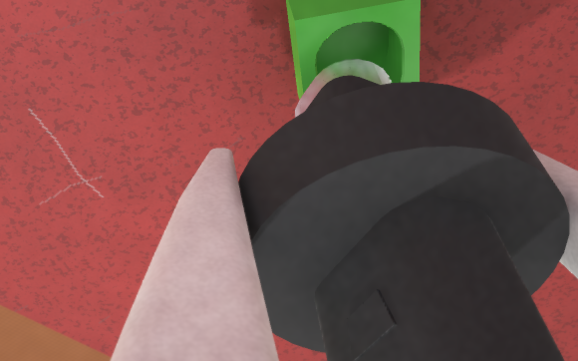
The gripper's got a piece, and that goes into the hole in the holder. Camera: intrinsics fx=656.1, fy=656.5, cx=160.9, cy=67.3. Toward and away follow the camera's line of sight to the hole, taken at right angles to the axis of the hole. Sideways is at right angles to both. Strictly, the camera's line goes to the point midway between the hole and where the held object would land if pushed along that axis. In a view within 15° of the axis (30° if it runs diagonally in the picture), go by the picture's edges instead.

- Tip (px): (340, 99)
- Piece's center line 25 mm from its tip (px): (367, 177)
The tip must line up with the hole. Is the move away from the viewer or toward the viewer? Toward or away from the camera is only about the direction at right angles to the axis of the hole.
Toward
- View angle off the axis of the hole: 40°
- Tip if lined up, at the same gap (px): (366, 84)
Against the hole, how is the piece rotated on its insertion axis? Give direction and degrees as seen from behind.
Clockwise 36°
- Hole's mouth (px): (359, 69)
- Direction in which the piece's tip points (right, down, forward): [0.00, -0.59, 0.81]
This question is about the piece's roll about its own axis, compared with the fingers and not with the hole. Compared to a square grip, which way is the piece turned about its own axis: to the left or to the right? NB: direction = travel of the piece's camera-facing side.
Right
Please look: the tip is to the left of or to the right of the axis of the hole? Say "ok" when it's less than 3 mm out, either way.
Left
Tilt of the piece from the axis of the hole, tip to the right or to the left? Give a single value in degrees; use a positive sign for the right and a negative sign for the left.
0
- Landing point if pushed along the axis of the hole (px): (335, 84)
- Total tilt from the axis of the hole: 0°
